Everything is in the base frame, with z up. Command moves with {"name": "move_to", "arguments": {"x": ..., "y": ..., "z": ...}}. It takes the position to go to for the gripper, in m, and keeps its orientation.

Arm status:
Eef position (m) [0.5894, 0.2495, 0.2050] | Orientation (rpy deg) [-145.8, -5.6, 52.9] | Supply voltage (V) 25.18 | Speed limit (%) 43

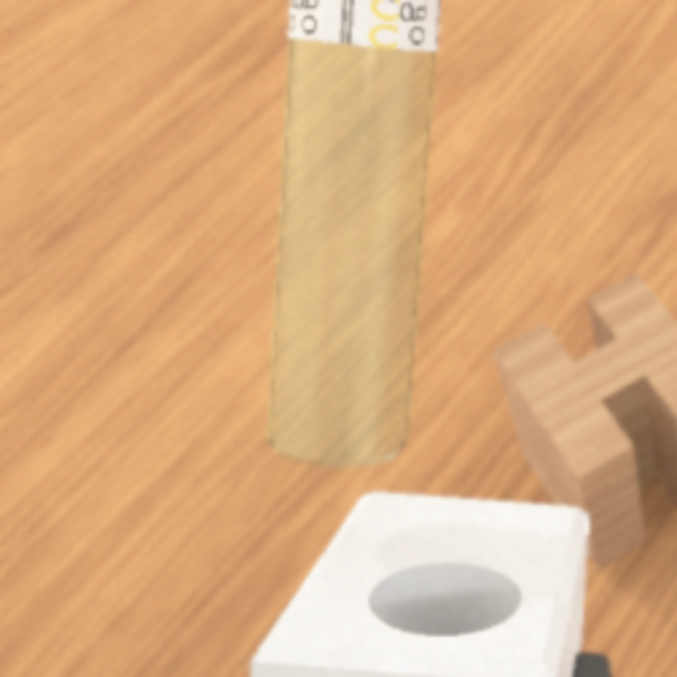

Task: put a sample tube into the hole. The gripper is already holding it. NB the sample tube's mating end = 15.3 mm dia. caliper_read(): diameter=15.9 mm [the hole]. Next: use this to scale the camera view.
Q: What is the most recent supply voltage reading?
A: 25.18 V
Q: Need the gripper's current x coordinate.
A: 0.5894 m
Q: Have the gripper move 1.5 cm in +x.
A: {"name": "move_to", "arguments": {"x": 0.6044, "y": 0.2495, "z": 0.2050}}
